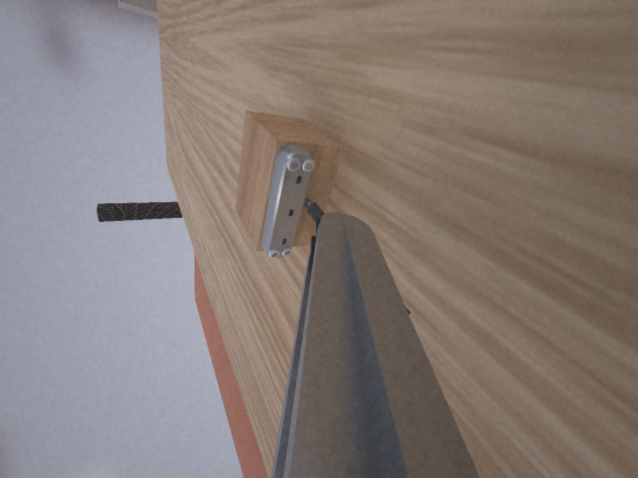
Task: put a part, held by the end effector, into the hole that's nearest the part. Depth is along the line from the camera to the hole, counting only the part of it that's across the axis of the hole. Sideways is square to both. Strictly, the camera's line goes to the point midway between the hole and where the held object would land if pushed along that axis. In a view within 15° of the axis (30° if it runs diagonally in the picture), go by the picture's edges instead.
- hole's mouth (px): [299, 179]
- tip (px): [306, 201]
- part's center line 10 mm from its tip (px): [315, 212]
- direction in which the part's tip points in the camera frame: [-0.43, -0.59, 0.68]
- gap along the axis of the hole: 12 mm
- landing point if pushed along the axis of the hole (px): [295, 188]
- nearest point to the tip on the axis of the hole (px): [310, 191]
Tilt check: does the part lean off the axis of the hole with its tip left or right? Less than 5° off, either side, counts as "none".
none
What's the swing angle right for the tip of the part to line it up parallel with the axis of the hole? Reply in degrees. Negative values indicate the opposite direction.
-1.9
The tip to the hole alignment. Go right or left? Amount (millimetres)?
4 mm right
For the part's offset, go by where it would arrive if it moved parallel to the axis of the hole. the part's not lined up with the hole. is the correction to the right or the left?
to the right
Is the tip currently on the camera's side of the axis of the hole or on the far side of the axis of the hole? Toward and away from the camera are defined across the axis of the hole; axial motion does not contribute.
far side
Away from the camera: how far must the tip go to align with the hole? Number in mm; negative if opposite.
-3
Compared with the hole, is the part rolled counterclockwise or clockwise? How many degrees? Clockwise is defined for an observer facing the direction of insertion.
Unclear from this view: probably between 24.0° clockwise and 10.0° counterclockwise. A closer look or another angle would help.
